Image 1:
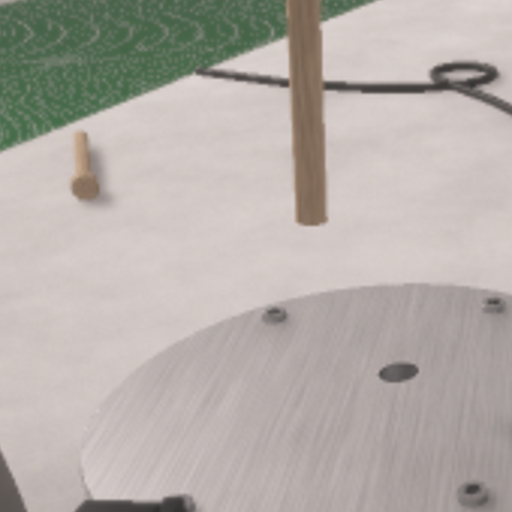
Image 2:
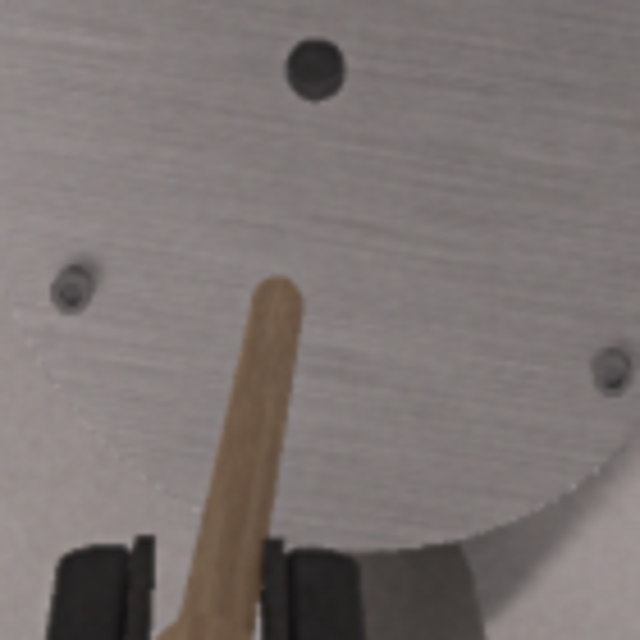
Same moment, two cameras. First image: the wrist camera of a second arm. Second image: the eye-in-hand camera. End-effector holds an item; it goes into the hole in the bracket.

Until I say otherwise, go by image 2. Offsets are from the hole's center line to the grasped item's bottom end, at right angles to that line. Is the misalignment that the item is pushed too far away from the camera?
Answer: Yes
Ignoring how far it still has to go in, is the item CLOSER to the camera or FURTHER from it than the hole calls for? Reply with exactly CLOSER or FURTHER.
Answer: FURTHER
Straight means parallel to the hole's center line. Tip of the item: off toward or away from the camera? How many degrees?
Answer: Away, 6°
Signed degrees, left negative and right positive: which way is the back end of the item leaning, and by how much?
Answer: -4°
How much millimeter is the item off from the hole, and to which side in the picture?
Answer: 4.7 mm to the left
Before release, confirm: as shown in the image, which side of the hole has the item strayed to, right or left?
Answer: Left
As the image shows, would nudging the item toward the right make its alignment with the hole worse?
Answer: No
